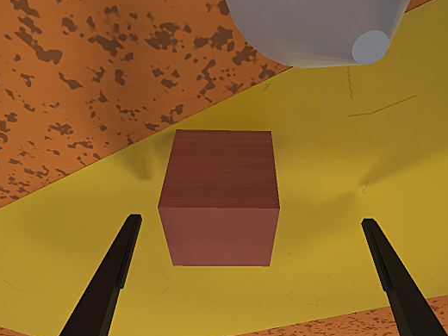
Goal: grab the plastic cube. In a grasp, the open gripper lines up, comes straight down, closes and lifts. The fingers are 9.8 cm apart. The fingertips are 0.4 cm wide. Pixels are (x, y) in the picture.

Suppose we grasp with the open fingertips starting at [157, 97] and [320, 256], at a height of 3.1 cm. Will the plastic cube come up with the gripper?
No.
